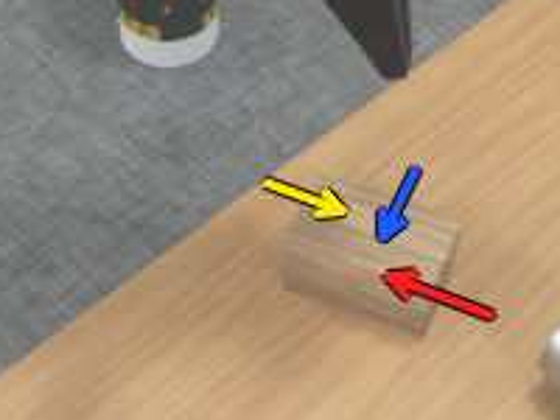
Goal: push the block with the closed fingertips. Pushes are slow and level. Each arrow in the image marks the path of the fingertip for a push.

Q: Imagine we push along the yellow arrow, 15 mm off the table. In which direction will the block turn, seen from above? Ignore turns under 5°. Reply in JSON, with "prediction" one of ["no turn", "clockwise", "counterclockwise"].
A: {"prediction": "clockwise"}
